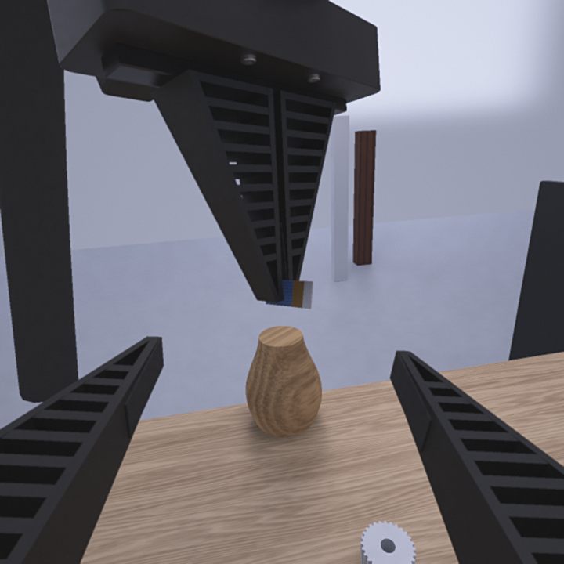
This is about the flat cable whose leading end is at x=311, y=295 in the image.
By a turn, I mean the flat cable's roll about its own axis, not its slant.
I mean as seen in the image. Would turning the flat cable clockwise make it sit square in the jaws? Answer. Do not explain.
no
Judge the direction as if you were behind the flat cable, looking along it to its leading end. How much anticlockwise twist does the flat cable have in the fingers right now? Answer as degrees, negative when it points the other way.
17
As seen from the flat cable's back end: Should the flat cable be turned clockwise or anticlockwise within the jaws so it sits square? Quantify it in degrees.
clockwise, 17°
